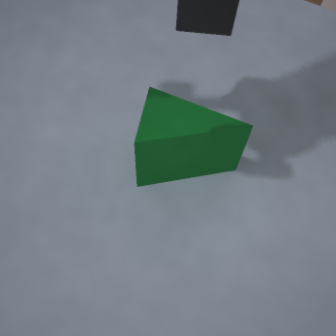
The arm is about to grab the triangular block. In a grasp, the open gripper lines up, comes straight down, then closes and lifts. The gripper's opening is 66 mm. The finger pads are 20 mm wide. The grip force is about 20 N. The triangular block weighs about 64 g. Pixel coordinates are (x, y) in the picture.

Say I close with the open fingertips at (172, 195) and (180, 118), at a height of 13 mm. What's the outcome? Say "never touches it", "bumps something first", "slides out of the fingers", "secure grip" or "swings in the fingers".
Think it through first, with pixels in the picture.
Way in: clear.
The fingers overlap it by 32 mm from their tips.
Width at the pads: 38 mm
Once gripped, the pads press on it about 20° from head-on.
Weight: about 64 g
Center of mass: (176, 141), 1 mm horizontally from the middle of where it's gripped
The pads can hold that.
Answer: secure grip
